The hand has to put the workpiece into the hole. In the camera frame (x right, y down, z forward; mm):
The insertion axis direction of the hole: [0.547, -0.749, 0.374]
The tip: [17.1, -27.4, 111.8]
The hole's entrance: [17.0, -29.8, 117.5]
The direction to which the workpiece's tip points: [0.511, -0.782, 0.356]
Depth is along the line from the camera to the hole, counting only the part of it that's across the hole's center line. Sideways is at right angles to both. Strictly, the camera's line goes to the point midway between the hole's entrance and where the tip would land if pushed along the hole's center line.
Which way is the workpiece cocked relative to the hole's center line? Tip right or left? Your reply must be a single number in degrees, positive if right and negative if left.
-3
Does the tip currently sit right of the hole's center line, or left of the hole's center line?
right
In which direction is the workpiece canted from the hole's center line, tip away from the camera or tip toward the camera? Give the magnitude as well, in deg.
toward, 1°
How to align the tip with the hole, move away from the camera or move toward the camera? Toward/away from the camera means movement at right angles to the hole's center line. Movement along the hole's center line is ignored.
away
